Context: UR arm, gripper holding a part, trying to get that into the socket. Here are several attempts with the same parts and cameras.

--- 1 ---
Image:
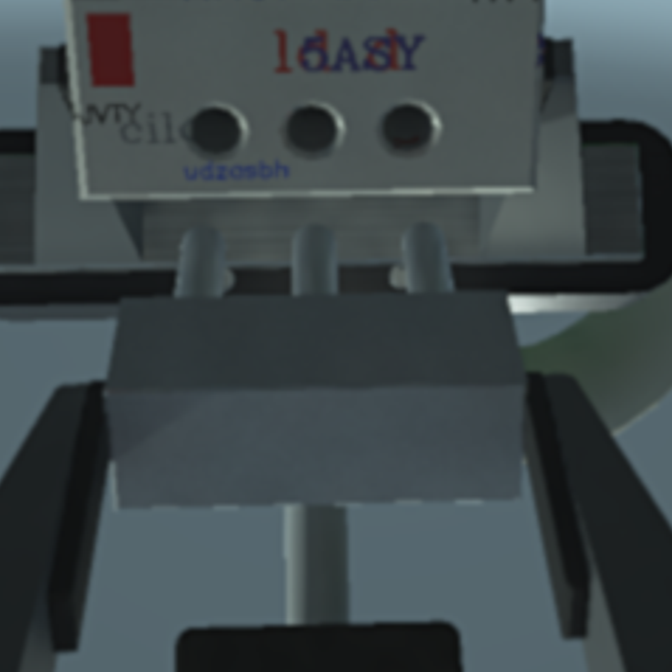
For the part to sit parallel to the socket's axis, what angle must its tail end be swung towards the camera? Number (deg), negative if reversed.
0
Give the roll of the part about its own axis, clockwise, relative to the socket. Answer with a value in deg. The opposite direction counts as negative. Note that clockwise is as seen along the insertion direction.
0
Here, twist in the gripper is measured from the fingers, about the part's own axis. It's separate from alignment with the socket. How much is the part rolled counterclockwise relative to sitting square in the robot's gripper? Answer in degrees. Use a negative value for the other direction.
0
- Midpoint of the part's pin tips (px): (314,242)

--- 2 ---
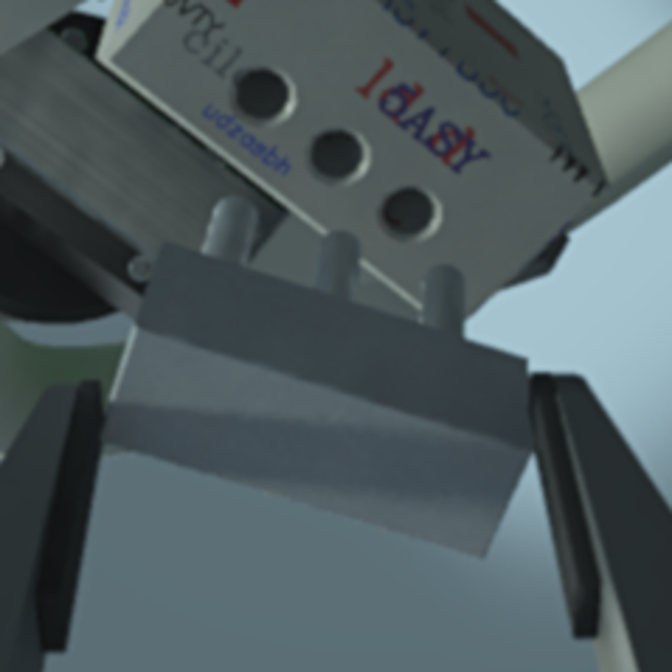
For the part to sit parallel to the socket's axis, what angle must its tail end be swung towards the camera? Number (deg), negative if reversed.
-2
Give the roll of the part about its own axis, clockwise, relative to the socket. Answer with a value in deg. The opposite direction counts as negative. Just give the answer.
-24
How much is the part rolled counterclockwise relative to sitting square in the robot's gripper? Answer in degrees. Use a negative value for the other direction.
-19
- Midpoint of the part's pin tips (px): (340,249)

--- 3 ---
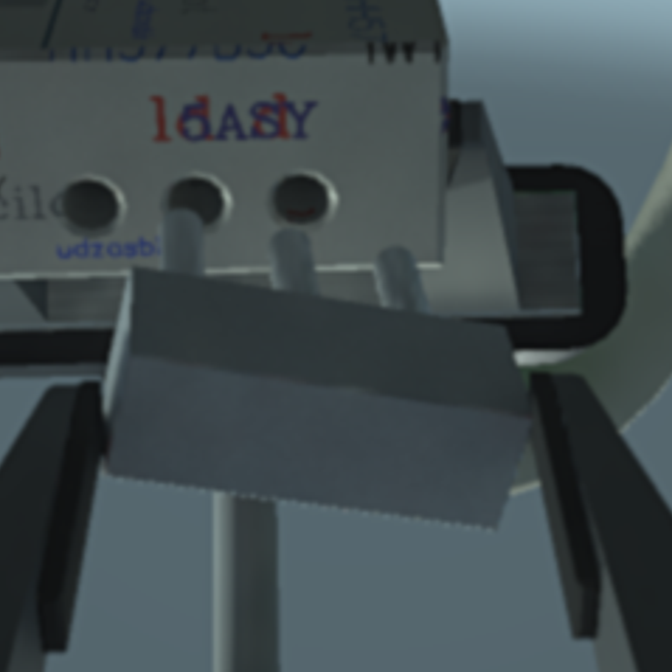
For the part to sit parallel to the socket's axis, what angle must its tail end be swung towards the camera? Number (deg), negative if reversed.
-1
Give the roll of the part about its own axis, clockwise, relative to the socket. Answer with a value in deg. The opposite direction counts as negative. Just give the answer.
14
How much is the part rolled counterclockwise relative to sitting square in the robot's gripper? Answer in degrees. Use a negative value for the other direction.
-14
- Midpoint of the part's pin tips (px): (289,246)

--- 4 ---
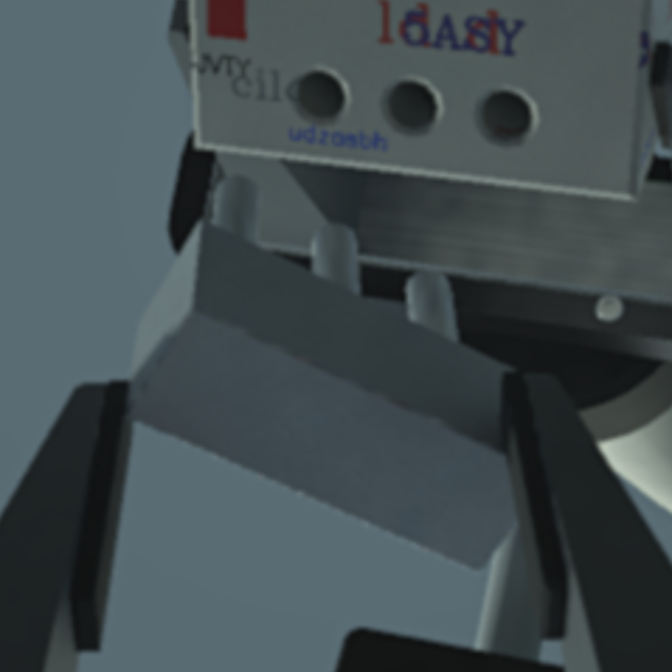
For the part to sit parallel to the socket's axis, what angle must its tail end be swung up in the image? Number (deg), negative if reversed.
3
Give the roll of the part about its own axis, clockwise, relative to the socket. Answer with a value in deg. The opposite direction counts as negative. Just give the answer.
30
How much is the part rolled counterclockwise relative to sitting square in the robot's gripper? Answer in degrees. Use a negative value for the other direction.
-30
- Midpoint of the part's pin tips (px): (334,242)

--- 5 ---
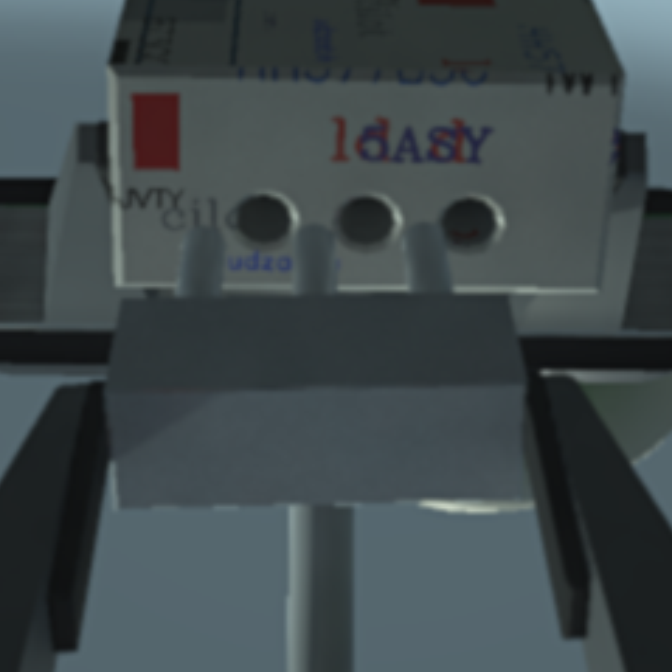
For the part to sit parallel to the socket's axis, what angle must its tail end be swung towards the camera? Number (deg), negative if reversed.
0
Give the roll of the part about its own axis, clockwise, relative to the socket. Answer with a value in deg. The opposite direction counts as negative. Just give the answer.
-2
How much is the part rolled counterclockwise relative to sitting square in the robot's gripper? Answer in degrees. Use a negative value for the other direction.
0
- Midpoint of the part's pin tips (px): (314,242)

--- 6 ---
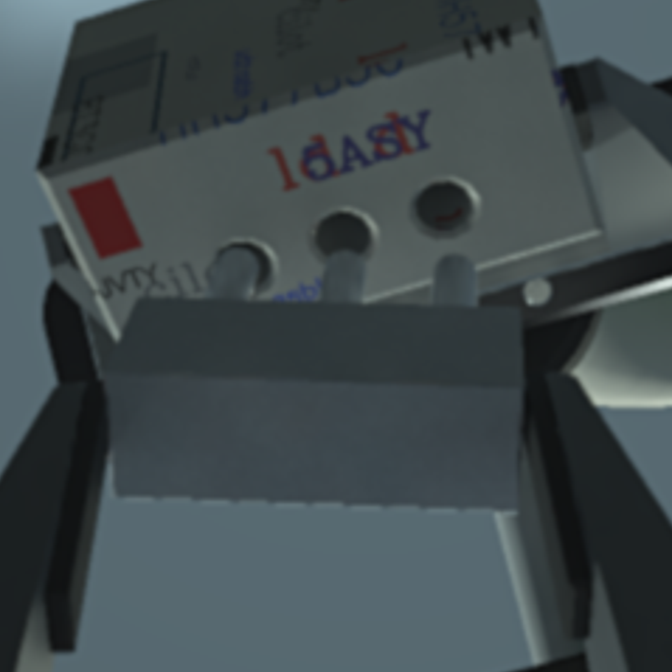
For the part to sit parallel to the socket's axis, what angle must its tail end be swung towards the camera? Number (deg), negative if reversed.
-8
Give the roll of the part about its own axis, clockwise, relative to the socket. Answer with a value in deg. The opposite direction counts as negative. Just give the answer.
18
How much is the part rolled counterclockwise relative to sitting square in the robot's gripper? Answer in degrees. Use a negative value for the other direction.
0
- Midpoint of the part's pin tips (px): (345,270)

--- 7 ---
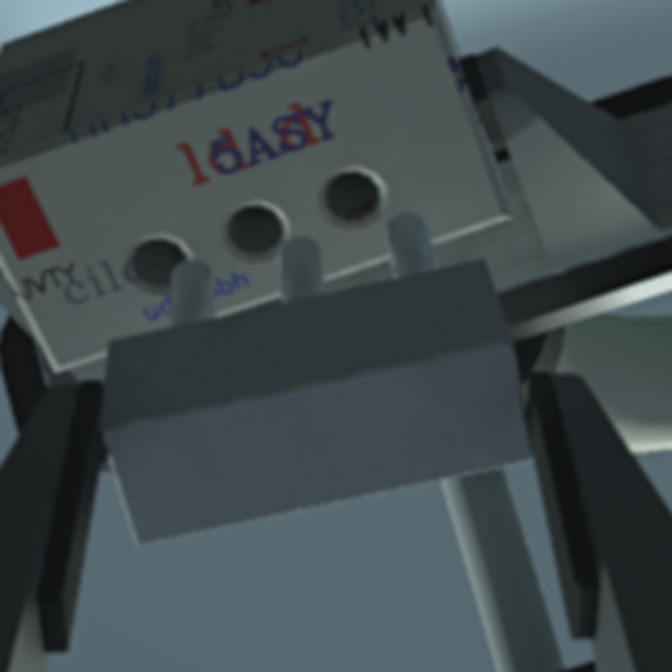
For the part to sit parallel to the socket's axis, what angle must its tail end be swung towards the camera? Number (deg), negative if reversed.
-1
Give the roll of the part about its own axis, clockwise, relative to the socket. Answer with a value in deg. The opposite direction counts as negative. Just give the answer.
8
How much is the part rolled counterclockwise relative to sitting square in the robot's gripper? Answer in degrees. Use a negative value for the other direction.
11
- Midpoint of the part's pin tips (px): (299,255)

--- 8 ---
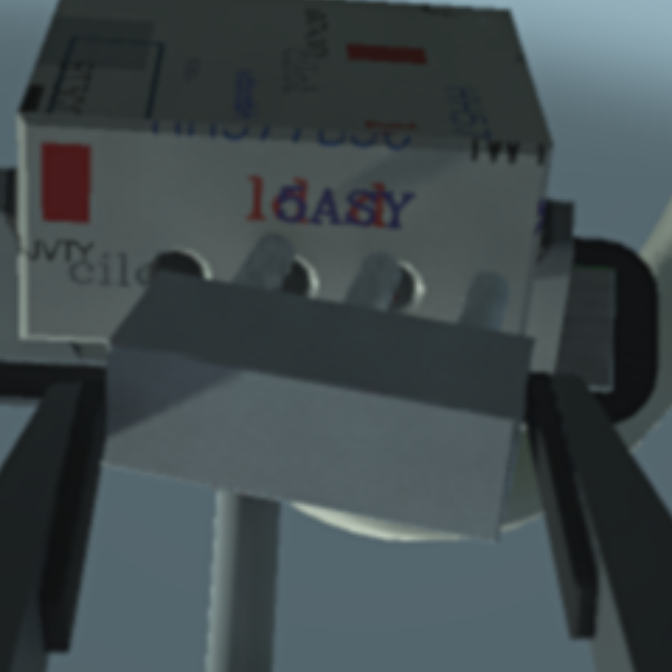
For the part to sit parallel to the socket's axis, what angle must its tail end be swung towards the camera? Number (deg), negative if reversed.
-6
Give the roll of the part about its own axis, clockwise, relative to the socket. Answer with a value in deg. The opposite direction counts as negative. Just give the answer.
1
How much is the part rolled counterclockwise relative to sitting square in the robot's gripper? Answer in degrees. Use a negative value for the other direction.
-6
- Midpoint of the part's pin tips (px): (380,271)
